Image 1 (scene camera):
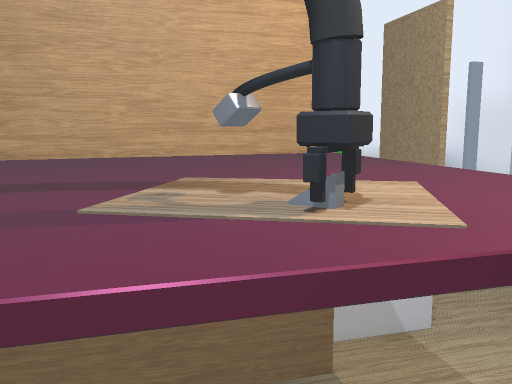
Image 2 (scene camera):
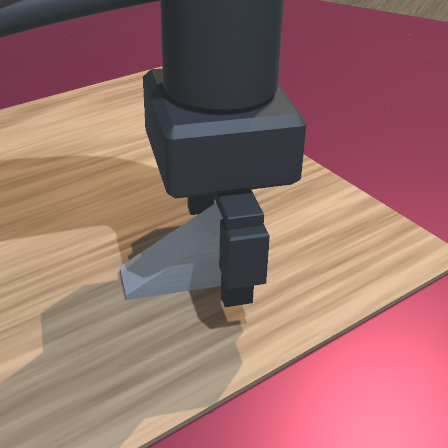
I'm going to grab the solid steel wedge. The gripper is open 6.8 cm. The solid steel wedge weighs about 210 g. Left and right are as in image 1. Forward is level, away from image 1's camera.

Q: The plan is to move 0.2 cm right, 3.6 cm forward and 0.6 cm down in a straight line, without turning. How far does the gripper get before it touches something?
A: About 2.5 cm
